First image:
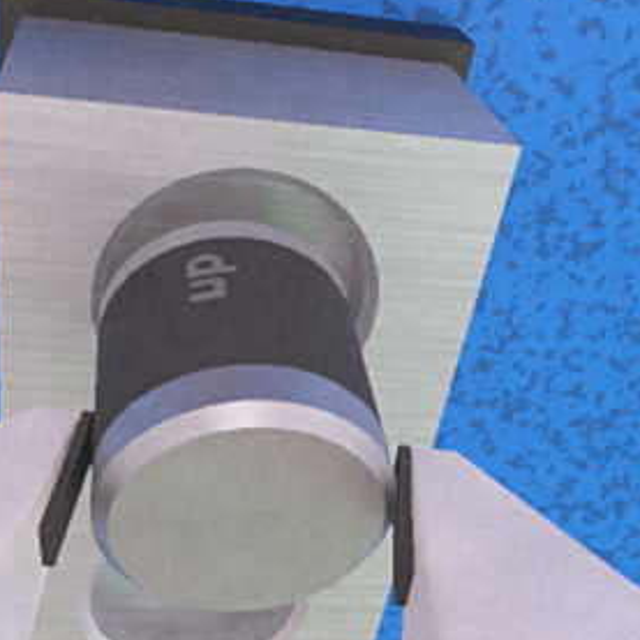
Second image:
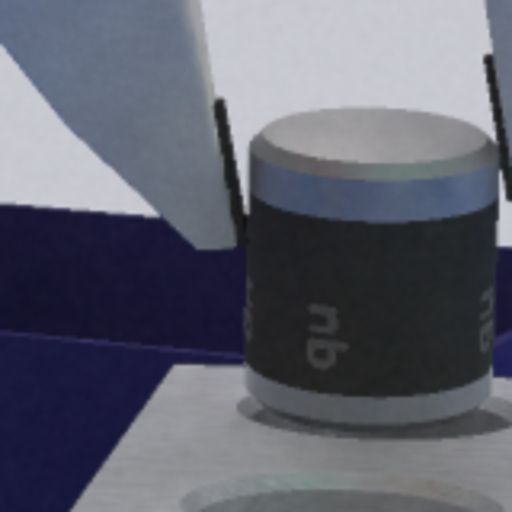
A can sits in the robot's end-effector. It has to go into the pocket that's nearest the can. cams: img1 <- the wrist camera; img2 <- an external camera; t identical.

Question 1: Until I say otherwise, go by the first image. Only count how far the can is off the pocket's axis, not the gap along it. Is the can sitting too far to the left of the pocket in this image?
Yes

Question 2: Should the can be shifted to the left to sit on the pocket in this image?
No

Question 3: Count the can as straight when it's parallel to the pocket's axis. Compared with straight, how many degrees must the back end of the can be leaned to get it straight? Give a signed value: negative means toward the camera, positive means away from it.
-6.7°

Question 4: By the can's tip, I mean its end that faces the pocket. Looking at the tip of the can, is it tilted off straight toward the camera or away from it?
Toward

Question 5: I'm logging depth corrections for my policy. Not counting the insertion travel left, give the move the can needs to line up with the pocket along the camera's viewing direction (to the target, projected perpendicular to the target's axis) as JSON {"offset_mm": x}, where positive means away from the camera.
{"offset_mm": -1.0}

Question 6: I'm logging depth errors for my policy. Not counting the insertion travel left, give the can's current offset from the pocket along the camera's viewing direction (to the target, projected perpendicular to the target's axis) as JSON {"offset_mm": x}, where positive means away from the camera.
{"offset_mm": 1.0}
